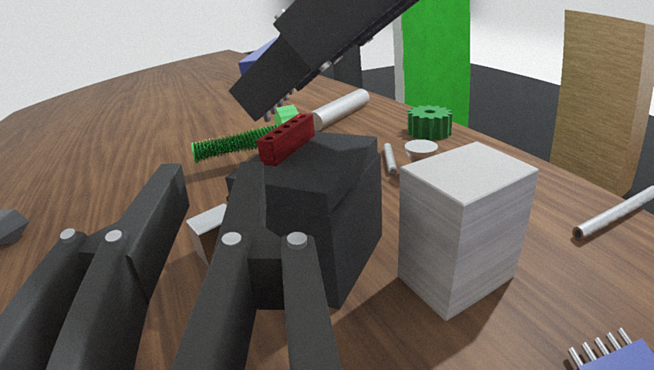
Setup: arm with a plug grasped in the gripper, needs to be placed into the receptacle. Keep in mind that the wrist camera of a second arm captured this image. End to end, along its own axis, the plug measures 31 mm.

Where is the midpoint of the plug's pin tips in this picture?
(280, 106)
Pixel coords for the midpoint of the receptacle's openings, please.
(286, 126)
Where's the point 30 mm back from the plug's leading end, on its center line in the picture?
(267, 49)
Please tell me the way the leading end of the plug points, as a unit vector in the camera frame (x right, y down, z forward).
[0.16, 0.80, 0.58]
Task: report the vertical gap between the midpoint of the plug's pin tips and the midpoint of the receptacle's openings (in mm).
9.7 mm
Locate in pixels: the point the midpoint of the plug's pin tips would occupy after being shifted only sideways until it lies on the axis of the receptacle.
(284, 107)
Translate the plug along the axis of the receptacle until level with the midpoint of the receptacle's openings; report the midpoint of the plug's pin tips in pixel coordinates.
(282, 124)
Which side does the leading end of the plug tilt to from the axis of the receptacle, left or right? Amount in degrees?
Right, 5.2°
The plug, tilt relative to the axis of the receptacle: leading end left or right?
Right
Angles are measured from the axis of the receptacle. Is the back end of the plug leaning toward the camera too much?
Yes
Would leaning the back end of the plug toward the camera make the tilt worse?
Yes
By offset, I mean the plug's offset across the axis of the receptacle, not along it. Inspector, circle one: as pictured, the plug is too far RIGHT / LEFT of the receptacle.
Left
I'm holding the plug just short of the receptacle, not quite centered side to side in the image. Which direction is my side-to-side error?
Leftward.
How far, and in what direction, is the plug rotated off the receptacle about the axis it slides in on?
8.3 degrees counterclockwise
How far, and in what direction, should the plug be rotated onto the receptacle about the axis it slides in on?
8.3 degrees clockwise
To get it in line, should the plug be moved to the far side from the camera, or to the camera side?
To the camera side, 4.1 mm.
